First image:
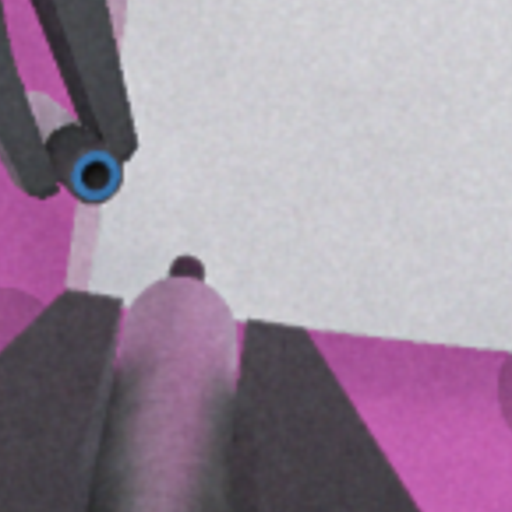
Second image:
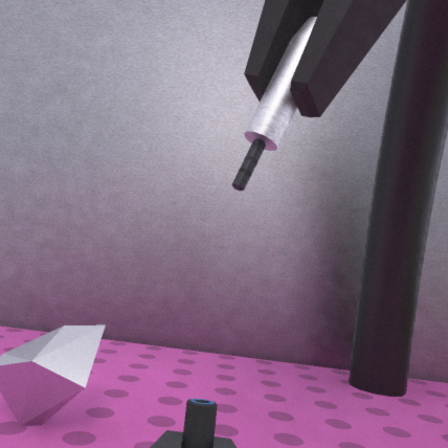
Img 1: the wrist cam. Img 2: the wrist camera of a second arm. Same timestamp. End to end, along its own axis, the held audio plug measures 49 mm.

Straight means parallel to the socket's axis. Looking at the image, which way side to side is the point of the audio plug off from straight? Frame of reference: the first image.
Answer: Right

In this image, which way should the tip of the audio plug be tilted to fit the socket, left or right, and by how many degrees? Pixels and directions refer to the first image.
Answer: Left, 20 degrees

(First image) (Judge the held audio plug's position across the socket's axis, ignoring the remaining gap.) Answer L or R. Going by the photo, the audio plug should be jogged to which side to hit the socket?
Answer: R

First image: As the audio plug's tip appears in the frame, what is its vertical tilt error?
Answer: Tip tilted up

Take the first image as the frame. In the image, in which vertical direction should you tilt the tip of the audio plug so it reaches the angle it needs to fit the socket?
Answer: Down

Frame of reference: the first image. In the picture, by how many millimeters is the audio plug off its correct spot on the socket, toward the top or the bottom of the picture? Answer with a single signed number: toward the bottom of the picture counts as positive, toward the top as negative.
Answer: -3.3 mm
